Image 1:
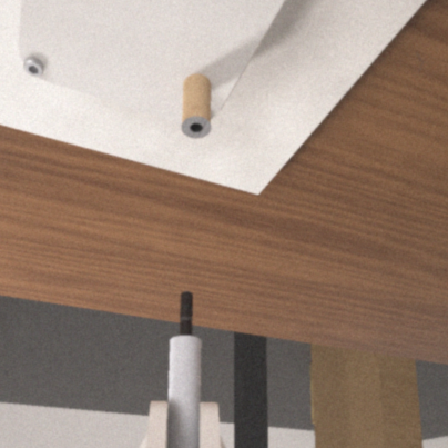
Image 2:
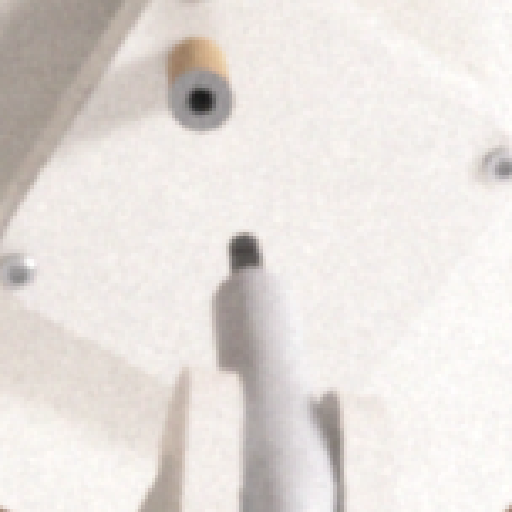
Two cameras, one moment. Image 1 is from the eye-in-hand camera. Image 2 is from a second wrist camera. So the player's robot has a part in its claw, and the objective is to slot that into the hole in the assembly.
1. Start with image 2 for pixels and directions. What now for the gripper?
Move the part 2.5 mm to the left and 2.0 mm further from the camera. Then slide it straight in.
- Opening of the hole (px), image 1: (196, 127)
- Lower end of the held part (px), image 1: (186, 292)
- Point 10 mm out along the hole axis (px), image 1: (195, 156)
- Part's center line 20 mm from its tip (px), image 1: (185, 362)
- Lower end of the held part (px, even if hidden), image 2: (243, 246)
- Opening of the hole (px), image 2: (201, 101)
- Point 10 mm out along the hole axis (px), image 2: (204, 127)
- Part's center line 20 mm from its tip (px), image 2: (257, 335)
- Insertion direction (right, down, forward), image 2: [-0.08, -0.47, 0.88]
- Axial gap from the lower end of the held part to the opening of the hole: 51.4 mm
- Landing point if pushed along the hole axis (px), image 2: (218, 84)
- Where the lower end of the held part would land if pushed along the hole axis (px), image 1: (190, 134)
